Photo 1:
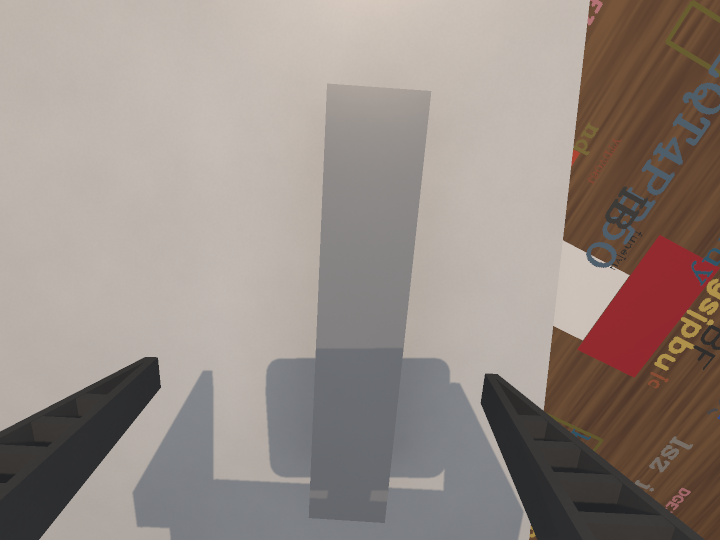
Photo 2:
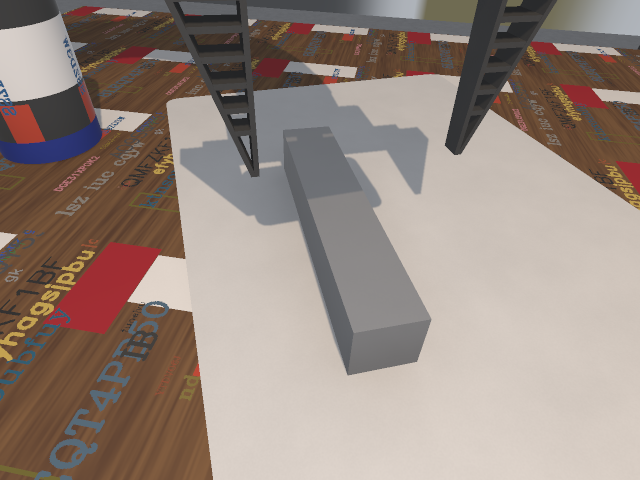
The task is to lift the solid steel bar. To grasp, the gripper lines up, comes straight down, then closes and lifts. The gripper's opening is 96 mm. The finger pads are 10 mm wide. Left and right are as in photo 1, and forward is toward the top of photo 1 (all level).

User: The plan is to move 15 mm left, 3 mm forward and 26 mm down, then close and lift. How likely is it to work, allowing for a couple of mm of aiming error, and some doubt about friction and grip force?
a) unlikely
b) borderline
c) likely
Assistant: c
